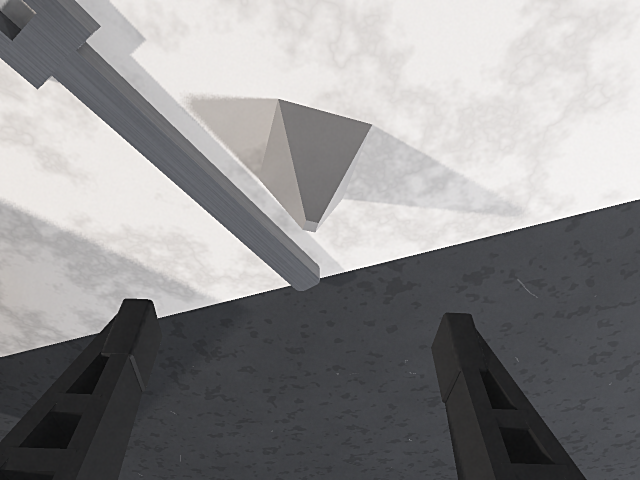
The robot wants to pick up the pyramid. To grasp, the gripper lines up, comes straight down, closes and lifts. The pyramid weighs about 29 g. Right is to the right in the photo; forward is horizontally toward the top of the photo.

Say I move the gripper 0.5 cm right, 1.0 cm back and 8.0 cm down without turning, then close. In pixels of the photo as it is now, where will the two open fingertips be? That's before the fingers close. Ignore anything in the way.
(237, 164) and (406, 173)

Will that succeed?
No

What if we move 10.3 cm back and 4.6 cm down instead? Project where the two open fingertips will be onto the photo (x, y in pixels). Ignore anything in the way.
(240, 383) and (379, 389)

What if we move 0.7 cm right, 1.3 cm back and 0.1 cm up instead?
(199, 357) and (456, 367)
